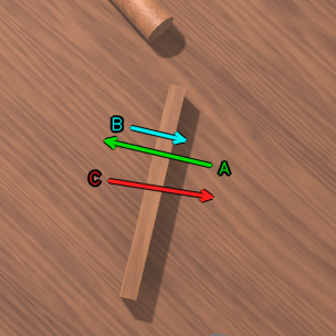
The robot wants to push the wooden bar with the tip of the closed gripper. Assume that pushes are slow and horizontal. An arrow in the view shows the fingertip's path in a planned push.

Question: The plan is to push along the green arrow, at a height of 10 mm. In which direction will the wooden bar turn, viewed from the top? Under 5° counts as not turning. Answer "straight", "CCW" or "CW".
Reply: CCW
